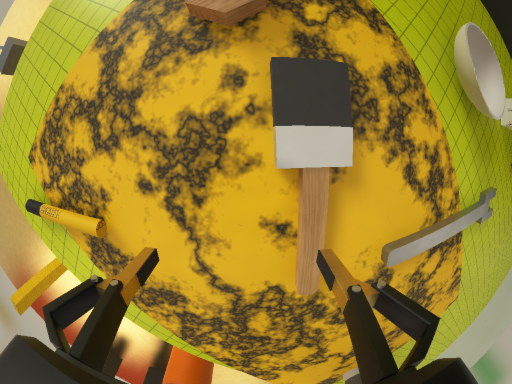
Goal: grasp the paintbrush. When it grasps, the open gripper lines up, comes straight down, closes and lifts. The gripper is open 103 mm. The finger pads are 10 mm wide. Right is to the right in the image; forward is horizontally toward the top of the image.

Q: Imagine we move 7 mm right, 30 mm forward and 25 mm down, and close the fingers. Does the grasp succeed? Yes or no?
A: No

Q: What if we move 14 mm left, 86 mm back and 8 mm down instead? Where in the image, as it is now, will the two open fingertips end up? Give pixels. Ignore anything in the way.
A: (171, 322) and (283, 327)

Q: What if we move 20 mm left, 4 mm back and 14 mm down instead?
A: (143, 247) and (282, 252)

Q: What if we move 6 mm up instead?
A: (154, 259) and (319, 261)

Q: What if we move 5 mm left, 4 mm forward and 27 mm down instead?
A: (165, 231) and (300, 232)

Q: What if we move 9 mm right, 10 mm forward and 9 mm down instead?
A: (172, 235) and (327, 234)

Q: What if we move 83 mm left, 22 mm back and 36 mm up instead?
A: (61, 287) and (177, 322)

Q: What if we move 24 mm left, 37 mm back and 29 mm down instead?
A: (156, 269) and (272, 274)

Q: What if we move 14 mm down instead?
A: (165, 244) and (311, 245)
